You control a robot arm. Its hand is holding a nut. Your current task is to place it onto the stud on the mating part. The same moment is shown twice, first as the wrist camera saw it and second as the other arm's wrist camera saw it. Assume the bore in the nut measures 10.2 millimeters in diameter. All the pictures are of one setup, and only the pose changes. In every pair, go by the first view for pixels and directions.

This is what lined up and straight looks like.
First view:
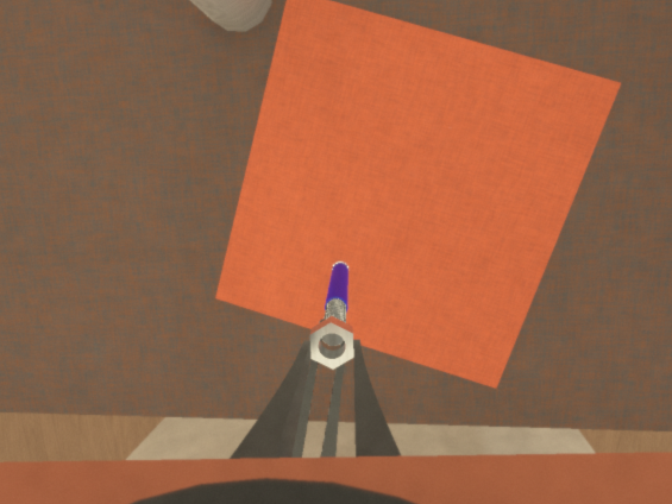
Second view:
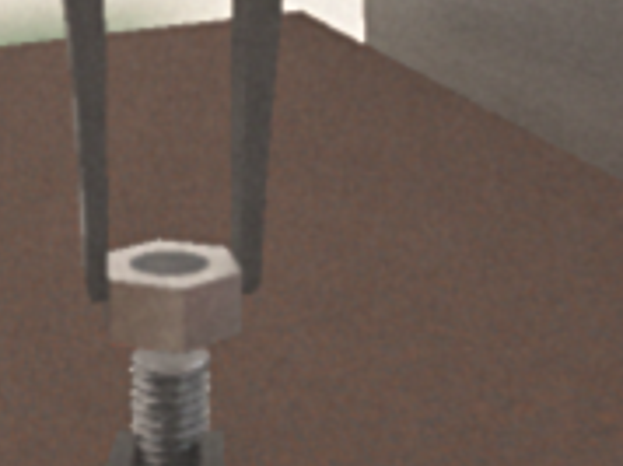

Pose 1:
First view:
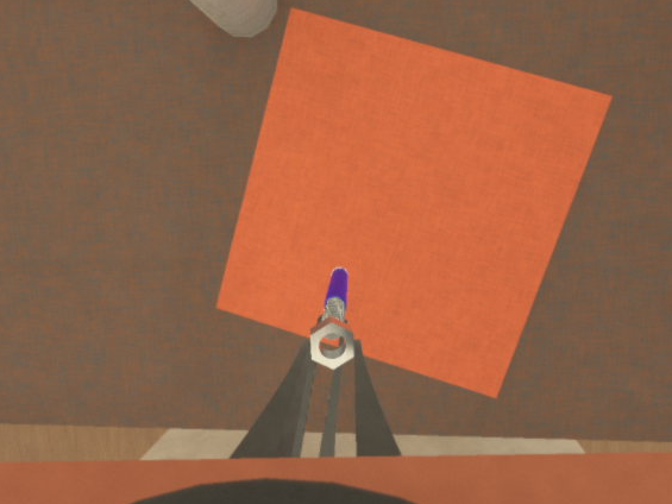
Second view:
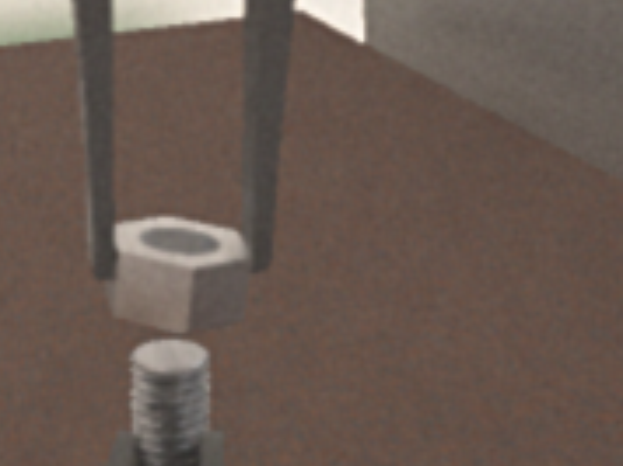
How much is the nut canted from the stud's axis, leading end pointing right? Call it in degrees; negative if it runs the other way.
-6
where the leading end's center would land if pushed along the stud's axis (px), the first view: (331, 332)
